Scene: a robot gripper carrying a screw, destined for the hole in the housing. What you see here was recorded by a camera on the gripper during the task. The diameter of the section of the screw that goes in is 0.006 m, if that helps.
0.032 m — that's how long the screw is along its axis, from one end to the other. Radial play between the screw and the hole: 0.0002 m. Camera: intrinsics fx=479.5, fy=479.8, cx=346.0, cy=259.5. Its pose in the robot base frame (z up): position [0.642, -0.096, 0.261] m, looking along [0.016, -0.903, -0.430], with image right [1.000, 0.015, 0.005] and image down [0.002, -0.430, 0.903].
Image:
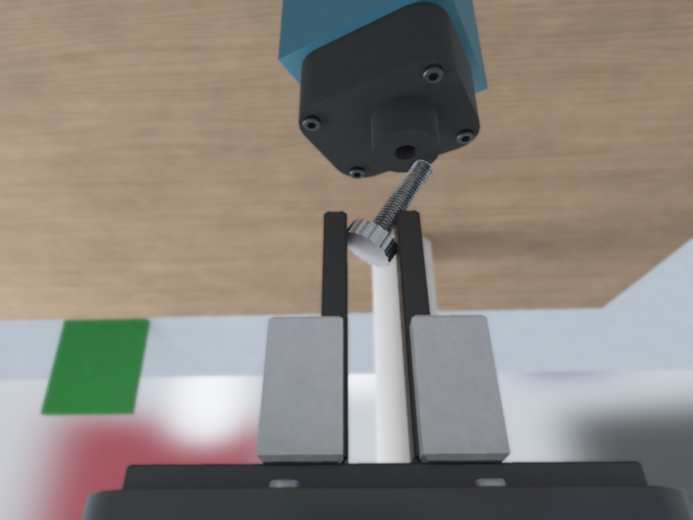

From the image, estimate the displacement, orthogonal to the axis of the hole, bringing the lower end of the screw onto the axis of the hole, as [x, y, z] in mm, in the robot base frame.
[-5.5, 2.7, 0.0]

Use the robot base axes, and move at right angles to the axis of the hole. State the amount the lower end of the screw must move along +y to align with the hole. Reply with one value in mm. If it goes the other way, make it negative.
2.7

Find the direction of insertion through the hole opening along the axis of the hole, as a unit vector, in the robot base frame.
[0.00, 0.00, -1.00]

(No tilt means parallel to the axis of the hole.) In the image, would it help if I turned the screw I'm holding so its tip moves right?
No

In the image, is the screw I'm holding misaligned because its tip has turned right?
Yes

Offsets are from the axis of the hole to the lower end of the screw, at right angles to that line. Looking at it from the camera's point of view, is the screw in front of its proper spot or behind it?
behind

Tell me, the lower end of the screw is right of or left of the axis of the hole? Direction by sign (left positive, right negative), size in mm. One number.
-4.8

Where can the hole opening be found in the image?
[405, 152]

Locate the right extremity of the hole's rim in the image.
[417, 151]

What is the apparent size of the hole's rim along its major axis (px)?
23 px

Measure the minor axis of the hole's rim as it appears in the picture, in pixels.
14 px

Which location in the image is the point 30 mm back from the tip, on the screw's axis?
[368, 245]

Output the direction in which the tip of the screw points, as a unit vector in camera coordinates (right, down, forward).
[0.55, -0.76, 0.35]

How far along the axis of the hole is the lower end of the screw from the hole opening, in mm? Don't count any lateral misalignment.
2.9 mm

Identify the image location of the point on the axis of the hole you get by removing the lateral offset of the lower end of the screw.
[406, 160]

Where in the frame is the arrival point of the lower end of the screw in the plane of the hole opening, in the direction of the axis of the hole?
[423, 158]
